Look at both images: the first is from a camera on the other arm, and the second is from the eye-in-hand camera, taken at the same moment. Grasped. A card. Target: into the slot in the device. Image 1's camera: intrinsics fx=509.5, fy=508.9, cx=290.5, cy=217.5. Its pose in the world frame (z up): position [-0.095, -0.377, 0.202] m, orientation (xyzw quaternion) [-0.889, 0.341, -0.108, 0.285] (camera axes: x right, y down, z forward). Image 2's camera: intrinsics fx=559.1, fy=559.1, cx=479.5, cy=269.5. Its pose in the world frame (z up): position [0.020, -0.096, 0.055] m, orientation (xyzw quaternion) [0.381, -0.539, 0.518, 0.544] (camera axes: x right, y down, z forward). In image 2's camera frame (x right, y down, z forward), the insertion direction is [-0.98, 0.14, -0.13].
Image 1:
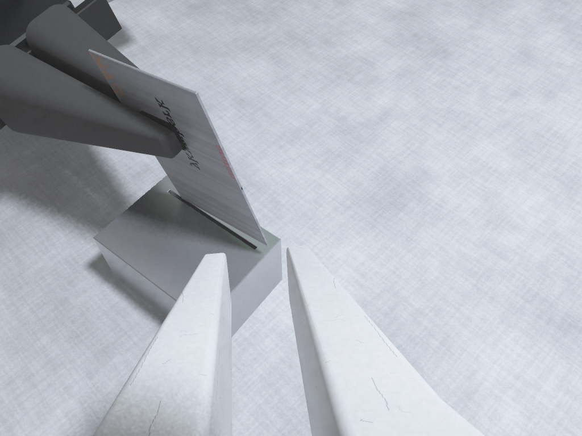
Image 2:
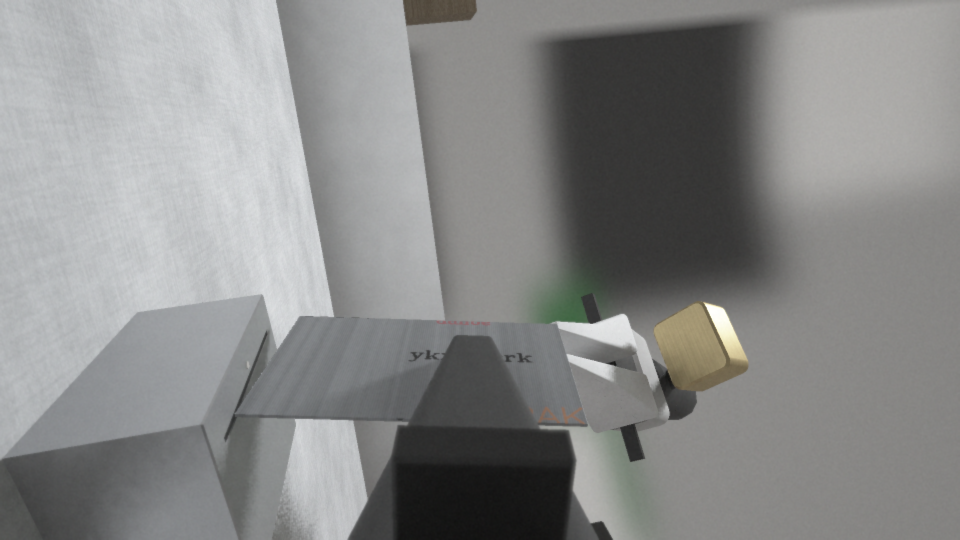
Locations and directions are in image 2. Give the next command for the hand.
Swing the card's tail end 11° toward the top of the picture and 5° further from the camera, pivoting on its tip. Shift the card 4 mm toward the bottom of the picture and 7 mm nearer to the camera. Then push it straight in.
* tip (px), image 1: (223, 220)
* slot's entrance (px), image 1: (210, 218)
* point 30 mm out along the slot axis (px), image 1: (201, 176)
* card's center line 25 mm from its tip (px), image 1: (204, 186)
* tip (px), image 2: (271, 358)
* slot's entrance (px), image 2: (250, 377)
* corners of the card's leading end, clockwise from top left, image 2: (298, 317), (298, 320), (236, 413), (236, 410)
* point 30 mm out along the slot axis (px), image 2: (361, 359)
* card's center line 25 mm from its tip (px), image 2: (359, 361)
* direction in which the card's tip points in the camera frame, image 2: [-1.00, -0.03, -0.02]
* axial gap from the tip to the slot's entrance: 5 mm
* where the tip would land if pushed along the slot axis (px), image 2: (255, 361)
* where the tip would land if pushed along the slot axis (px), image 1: (224, 226)
